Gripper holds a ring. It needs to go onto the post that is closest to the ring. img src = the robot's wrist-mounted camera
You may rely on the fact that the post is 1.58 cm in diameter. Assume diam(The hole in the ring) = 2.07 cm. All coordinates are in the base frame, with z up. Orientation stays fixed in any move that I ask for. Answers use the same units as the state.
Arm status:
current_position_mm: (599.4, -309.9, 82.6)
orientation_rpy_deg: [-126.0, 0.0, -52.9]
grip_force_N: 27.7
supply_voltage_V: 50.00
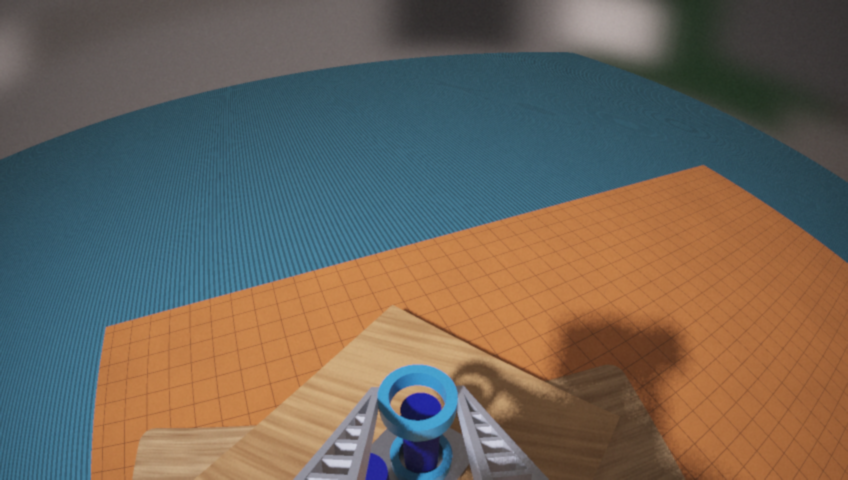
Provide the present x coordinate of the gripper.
599.4 mm

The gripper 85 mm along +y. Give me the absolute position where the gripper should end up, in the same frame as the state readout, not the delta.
(599.4, -224.9, 82.6)

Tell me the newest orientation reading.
[-126.0, 0.0, -52.9]
